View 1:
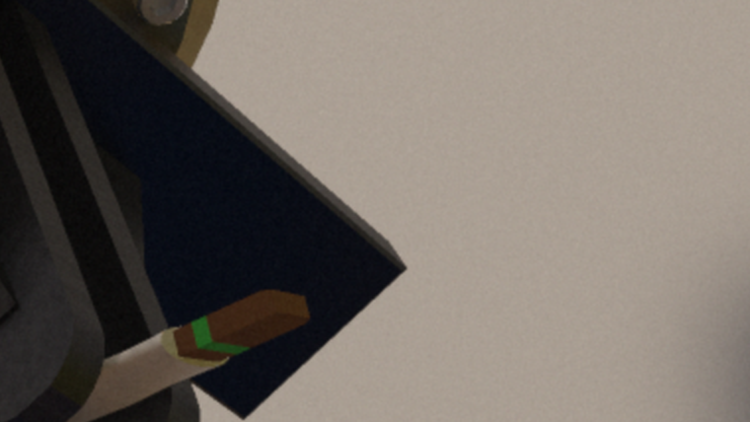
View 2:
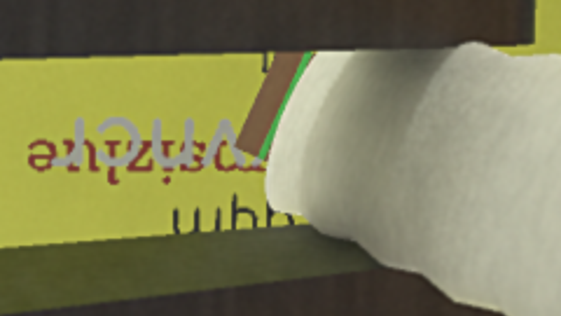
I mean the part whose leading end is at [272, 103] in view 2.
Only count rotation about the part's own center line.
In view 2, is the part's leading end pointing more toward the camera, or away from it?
away
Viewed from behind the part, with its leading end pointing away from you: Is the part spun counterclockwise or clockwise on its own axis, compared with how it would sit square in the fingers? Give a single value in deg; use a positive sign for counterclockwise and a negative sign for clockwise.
-24
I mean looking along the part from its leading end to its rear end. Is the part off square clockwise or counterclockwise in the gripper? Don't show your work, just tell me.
counterclockwise
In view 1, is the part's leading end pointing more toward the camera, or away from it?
toward
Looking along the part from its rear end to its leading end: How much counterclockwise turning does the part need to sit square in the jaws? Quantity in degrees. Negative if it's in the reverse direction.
24
